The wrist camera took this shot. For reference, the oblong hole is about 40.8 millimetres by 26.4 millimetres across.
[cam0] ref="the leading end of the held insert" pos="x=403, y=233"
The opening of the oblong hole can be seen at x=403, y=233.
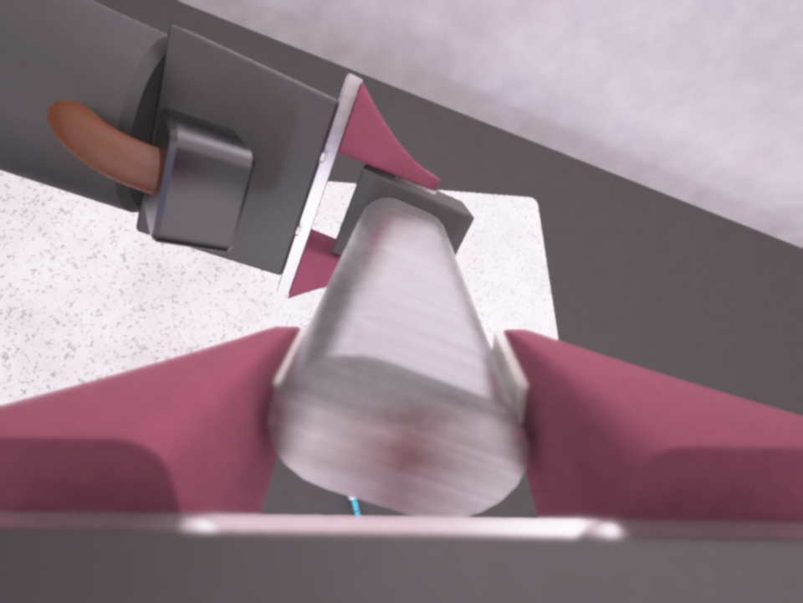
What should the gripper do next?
It's lined up and straight, so guide it straight in.

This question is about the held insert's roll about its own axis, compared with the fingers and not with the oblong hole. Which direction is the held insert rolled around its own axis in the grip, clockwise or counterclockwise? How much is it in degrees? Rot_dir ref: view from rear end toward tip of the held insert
22.5 deg clockwise
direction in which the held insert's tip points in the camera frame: [0.01, -0.40, 0.92]
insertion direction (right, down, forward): [0.00, -0.41, 0.91]
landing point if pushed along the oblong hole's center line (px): x=403, y=233
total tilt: 0.9 deg
